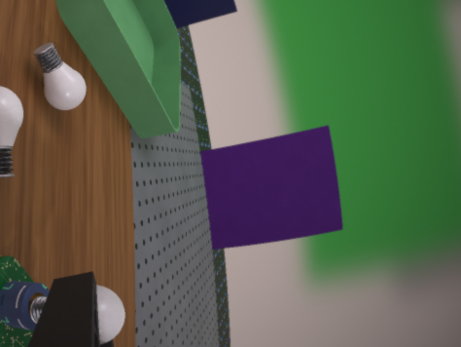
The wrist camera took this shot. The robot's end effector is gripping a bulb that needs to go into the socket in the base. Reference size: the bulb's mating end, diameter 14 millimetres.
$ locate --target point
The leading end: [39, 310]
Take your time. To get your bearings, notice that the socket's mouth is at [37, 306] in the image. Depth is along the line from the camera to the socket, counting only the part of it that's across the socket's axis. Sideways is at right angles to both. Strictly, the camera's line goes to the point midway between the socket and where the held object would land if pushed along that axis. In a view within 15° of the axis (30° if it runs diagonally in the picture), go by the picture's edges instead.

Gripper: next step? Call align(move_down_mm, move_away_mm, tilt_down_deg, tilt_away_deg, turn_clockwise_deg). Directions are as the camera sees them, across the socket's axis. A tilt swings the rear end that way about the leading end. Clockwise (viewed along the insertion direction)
align(-1.5, 2.2, 0, 5, 0)
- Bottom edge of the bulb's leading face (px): [37, 323]
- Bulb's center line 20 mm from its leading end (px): [73, 313]
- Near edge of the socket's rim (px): [28, 305]
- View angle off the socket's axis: 53°
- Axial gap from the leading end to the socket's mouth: 3 mm
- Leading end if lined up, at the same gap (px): [42, 307]
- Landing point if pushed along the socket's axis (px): [34, 309]
